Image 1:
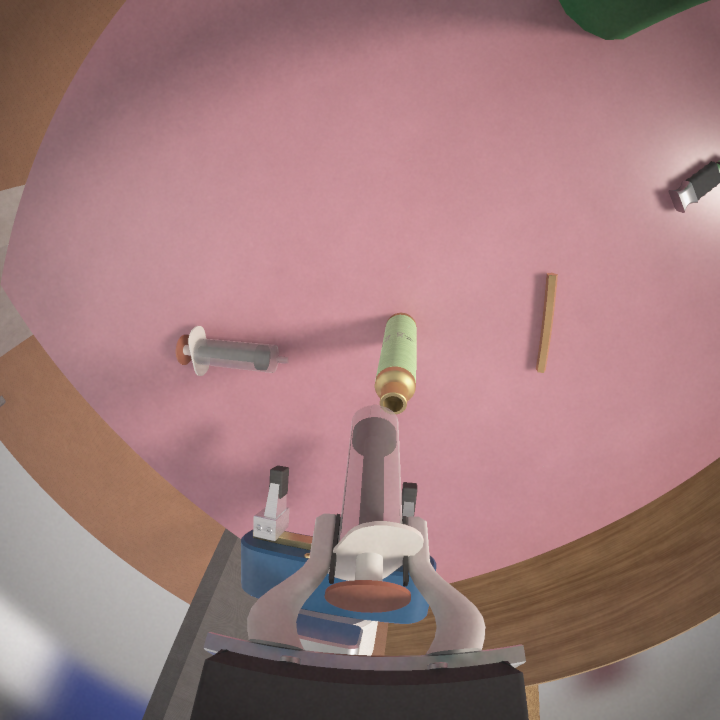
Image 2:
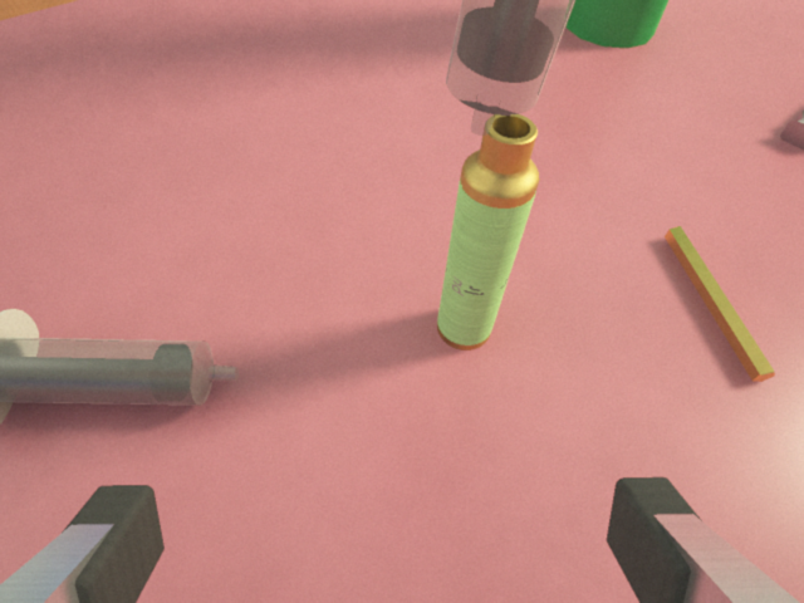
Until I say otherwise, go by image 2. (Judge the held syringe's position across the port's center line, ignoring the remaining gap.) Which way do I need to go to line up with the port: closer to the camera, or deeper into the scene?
Deeper into the scene.
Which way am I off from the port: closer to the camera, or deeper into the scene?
Closer to the camera.
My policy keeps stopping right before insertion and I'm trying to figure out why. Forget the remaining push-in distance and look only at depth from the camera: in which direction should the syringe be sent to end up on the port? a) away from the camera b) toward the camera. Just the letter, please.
a
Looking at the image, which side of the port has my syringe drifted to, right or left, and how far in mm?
Left, 7 mm
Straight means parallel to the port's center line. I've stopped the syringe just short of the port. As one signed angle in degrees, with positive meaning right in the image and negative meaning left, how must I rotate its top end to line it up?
-5°
